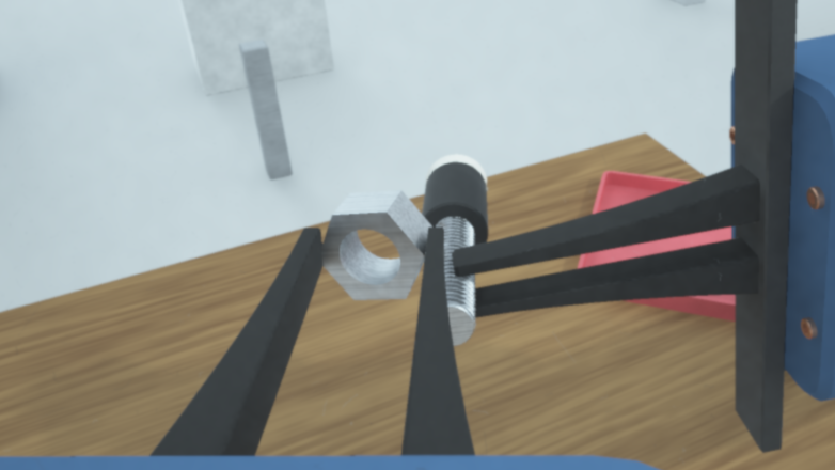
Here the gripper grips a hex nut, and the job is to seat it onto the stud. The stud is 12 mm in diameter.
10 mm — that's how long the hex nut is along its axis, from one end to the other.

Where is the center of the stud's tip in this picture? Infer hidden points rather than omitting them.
(449, 326)
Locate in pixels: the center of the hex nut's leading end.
(385, 233)
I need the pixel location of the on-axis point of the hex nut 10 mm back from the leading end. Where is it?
(369, 257)
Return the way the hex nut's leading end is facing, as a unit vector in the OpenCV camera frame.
[0.20, -0.42, 0.89]
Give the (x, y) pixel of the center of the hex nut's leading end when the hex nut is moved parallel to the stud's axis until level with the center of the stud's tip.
(386, 227)
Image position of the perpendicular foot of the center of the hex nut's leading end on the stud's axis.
(449, 333)
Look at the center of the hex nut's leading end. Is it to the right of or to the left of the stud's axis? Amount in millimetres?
16.2 mm left
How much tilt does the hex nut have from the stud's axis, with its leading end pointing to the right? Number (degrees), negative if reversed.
11
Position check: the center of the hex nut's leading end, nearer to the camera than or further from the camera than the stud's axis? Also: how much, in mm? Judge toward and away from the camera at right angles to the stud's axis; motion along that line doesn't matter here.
23.3 mm nearer
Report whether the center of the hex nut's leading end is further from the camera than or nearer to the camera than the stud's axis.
nearer
